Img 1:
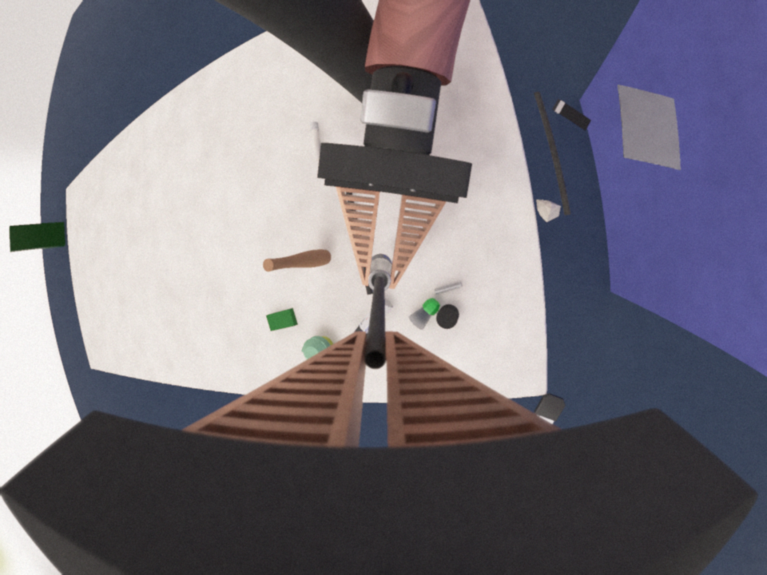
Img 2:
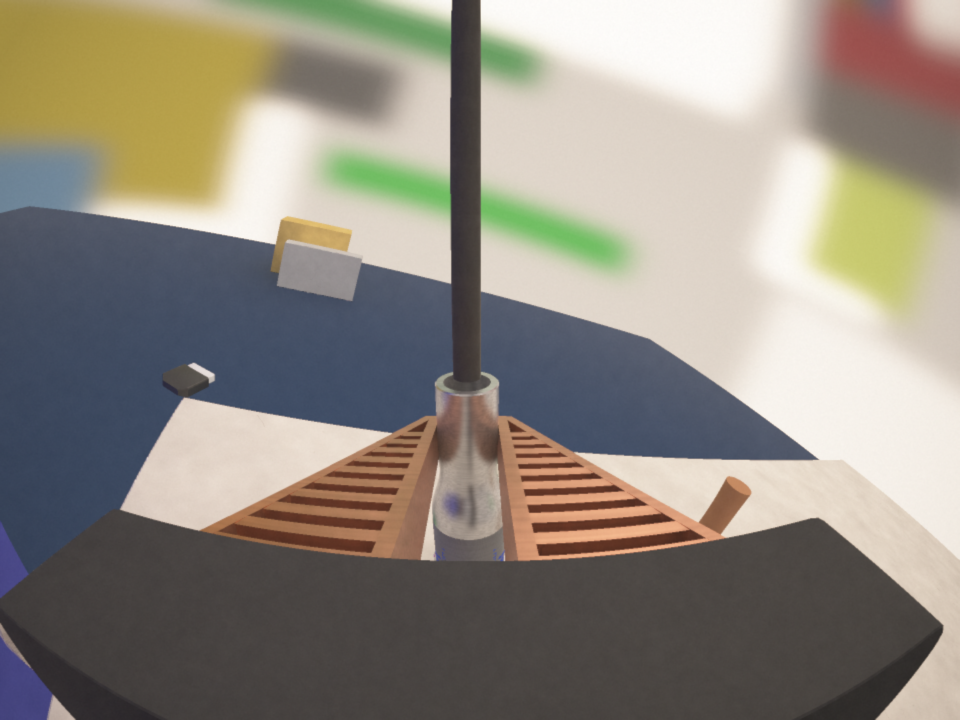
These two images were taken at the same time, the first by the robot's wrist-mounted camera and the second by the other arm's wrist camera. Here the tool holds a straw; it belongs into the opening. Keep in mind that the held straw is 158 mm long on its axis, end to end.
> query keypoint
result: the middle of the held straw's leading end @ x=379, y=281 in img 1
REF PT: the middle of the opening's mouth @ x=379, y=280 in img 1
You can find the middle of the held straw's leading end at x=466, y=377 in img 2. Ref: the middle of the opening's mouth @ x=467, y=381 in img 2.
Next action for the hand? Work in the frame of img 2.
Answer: It's lined up and straight, so slide it straight in.
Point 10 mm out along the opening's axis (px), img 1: x=379, y=283
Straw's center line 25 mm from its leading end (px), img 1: x=379, y=287
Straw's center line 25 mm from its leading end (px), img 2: x=466, y=294
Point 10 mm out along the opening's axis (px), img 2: x=466, y=350
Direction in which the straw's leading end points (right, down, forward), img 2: [0.00, 0.94, 0.34]
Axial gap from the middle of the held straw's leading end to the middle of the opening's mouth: 1.5 mm
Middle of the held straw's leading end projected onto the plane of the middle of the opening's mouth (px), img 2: x=467, y=381
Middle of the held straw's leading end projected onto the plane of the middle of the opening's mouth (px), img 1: x=379, y=280
